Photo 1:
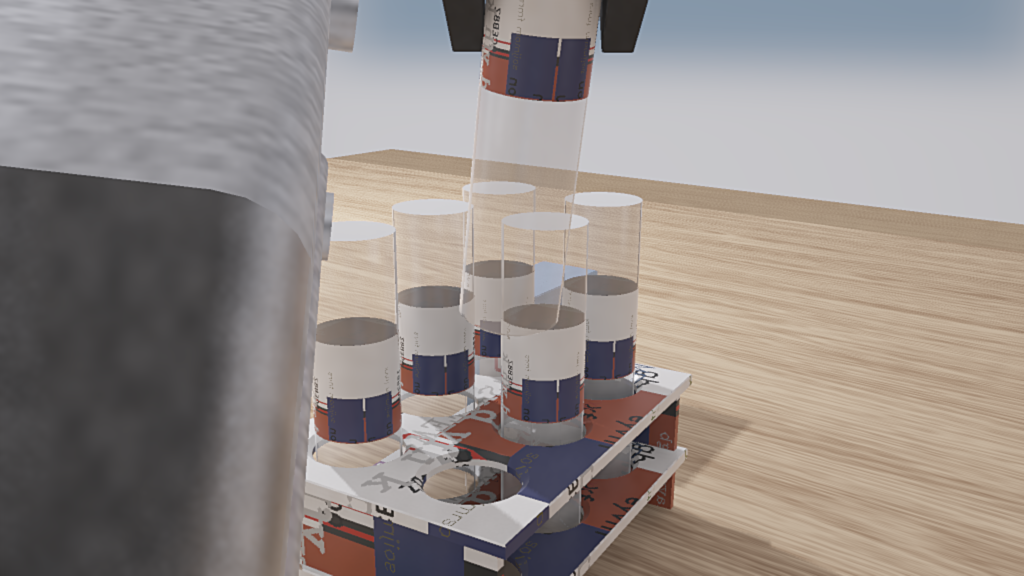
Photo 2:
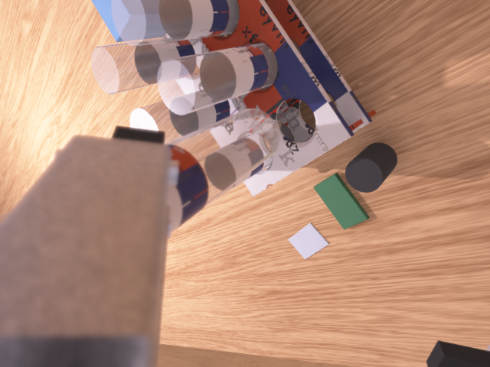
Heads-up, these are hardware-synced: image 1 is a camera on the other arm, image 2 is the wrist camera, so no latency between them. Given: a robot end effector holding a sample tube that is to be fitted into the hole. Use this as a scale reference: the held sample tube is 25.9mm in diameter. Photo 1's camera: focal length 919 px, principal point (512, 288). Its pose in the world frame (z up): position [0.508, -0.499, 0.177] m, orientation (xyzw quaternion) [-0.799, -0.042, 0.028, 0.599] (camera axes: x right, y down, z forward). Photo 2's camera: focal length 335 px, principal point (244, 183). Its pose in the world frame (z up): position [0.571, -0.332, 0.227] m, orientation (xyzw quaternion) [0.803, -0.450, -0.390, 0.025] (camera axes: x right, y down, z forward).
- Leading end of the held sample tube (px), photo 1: (508, 315)
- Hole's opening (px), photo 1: (472, 476)
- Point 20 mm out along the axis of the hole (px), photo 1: (471, 410)
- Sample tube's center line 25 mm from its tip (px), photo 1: (518, 226)
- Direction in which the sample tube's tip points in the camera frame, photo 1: [-0.10, 0.91, 0.40]
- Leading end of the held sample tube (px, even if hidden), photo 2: (255, 134)
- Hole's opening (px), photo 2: (293, 122)
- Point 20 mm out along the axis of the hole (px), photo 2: (275, 131)
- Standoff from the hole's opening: 4.9 cm
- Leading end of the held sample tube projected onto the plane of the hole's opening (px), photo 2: (303, 110)
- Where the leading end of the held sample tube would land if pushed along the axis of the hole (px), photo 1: (507, 482)
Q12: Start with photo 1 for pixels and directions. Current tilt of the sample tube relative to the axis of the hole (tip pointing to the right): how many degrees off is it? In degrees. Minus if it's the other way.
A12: -5.4
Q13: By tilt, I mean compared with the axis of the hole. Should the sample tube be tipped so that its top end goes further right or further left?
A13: left
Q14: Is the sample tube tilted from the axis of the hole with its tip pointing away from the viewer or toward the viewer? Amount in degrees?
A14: 7.7° away
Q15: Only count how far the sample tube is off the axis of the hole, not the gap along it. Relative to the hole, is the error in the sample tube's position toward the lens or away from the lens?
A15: Toward the lens
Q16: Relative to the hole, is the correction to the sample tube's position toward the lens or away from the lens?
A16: Away from the lens
